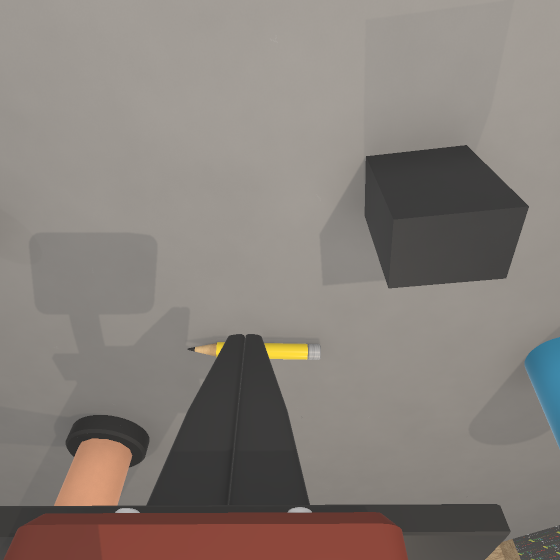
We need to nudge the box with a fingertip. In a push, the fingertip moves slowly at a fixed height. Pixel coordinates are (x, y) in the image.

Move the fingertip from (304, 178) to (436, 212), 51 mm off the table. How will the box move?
It slides, and turns clockwise by about 25° (seen from above).
